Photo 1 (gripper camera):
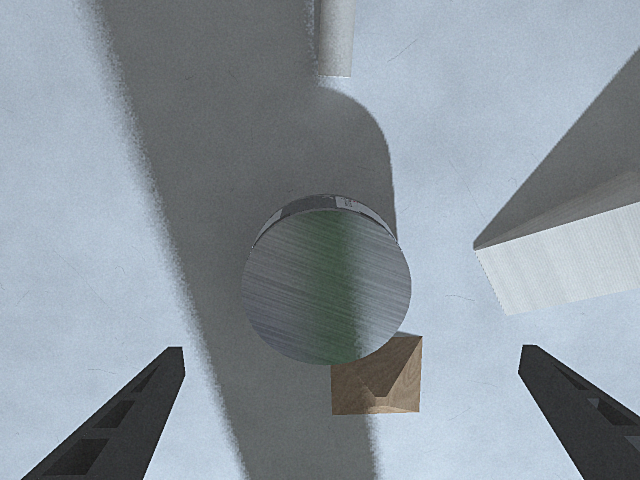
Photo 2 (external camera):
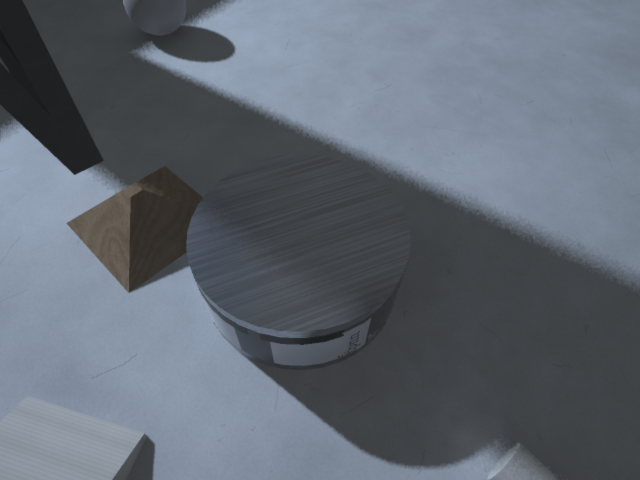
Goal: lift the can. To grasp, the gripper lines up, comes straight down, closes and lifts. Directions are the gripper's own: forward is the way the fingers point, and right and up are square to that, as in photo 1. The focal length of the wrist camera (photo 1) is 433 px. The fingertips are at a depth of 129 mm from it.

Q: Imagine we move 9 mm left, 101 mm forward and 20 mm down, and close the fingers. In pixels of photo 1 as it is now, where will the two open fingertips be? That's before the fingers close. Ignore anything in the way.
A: (226, 280) and (414, 280)

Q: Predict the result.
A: It's held firmly, and lifts cleanly.
